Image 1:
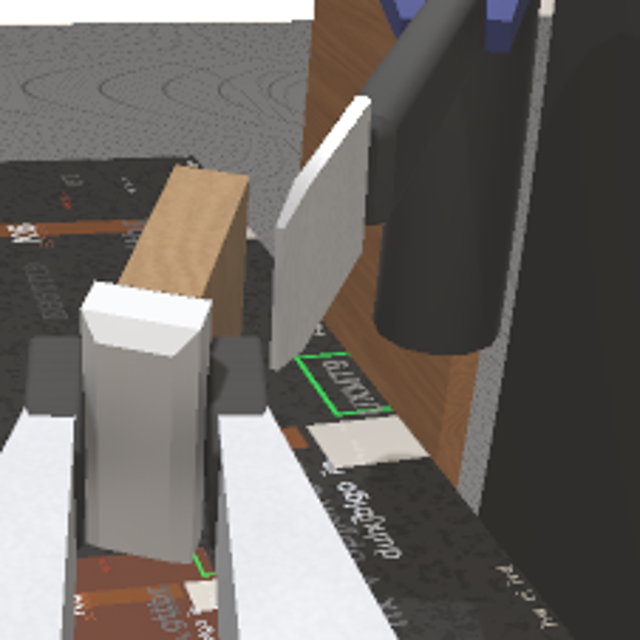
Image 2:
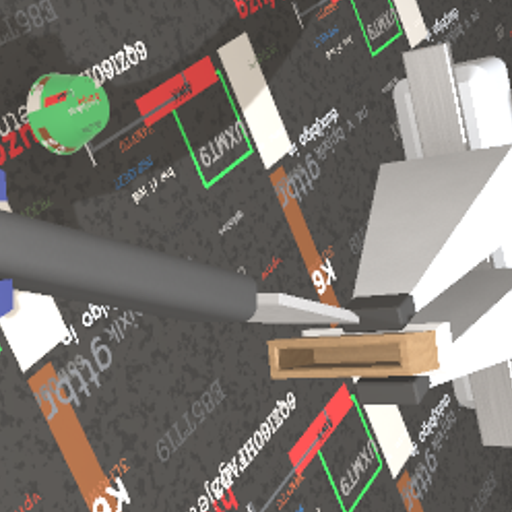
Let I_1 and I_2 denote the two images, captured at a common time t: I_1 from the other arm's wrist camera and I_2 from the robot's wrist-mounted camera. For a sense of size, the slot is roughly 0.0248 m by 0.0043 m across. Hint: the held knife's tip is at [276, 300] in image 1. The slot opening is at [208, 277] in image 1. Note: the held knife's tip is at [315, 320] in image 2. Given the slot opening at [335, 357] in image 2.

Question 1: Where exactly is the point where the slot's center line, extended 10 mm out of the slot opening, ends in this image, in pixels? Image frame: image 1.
[228, 228]
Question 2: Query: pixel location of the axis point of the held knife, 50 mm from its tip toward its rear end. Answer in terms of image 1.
[389, 130]
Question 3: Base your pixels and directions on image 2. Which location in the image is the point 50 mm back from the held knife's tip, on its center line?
[171, 288]
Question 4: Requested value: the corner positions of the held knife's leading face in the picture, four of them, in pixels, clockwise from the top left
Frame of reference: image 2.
[275, 318], [359, 317], [359, 322], [275, 323]
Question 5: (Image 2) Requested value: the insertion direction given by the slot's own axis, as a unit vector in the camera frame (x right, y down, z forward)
[0.62, 0.09, 0.78]
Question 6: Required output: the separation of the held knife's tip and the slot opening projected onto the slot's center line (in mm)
1.3 mm
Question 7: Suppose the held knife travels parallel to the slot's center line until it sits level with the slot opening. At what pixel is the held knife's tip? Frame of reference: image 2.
[318, 320]
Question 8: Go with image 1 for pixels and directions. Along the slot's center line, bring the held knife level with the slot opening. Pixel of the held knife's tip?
[274, 307]
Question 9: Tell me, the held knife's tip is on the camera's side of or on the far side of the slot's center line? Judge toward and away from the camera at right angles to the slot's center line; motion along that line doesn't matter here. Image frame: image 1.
Far side
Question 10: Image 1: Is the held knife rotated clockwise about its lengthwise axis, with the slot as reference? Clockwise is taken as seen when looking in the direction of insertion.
Yes
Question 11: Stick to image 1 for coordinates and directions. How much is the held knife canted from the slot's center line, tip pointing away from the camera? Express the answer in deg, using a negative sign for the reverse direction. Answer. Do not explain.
-4
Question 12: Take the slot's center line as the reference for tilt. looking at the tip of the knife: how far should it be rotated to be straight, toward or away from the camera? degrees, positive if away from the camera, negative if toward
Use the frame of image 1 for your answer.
+4°
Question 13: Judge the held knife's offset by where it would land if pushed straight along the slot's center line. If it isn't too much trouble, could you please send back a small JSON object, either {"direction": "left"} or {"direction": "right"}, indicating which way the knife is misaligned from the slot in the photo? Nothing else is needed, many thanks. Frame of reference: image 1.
{"direction": "right"}
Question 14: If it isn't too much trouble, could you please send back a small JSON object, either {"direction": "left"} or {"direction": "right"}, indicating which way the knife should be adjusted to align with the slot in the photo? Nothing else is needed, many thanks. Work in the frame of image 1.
{"direction": "left"}
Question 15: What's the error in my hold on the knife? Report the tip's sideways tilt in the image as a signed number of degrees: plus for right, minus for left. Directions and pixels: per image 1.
-9°
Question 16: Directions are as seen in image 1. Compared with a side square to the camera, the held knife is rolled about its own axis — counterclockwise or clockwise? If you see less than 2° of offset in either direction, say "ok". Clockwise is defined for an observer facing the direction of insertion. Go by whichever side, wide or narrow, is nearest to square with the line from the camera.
Clockwise
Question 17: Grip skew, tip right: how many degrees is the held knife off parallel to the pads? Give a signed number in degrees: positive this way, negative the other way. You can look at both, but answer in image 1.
-13
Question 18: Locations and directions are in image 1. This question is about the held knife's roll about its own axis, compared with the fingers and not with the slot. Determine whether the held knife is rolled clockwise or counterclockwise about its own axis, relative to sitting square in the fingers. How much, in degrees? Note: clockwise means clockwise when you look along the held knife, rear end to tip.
Counterclockwise, 1°
